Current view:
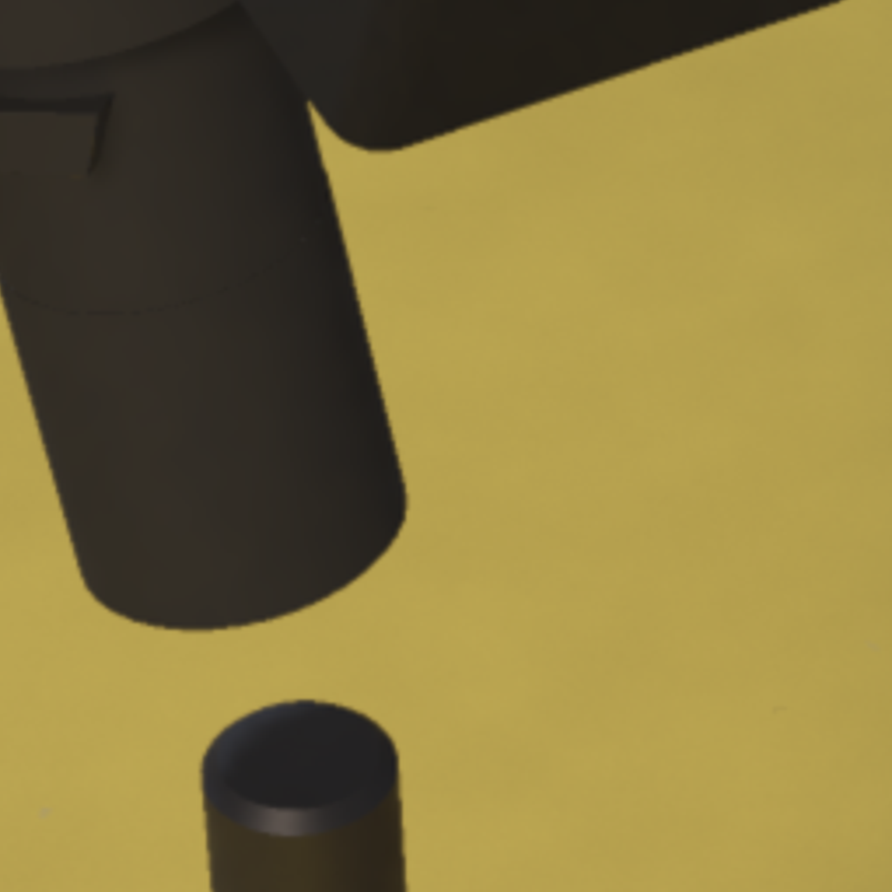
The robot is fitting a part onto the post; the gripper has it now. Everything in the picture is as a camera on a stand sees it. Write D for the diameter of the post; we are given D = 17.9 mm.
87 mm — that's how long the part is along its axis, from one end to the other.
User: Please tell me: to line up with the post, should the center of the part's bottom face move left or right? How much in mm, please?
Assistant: Right, 3 mm
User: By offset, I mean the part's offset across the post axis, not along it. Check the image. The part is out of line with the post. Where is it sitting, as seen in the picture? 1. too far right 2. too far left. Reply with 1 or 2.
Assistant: 2
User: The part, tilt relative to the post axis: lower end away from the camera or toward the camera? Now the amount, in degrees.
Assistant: Toward, 6.7 degrees
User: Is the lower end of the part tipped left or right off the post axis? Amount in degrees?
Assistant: Right, 8.5 degrees
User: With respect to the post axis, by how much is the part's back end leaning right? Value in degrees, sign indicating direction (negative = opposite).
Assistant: -8.5
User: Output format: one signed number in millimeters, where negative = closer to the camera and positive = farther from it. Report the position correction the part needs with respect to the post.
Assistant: 1
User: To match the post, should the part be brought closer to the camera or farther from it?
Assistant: Farther
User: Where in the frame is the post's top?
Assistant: (298, 754)
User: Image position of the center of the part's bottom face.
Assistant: (244, 532)
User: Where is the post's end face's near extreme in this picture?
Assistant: (303, 809)
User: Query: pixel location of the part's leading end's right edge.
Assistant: (407, 498)
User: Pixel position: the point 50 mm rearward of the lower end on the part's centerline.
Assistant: (115, 51)
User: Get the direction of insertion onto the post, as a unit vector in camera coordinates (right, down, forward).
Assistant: [-0.04, 0.77, 0.64]
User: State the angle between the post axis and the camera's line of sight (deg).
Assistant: 47.3 degrees
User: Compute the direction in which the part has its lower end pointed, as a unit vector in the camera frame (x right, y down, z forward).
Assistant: [0.12, 0.82, 0.56]
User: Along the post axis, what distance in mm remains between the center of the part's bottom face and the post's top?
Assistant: 28 mm
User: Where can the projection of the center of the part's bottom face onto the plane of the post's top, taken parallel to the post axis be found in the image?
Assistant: (263, 768)
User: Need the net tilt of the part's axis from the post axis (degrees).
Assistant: 10.8 degrees
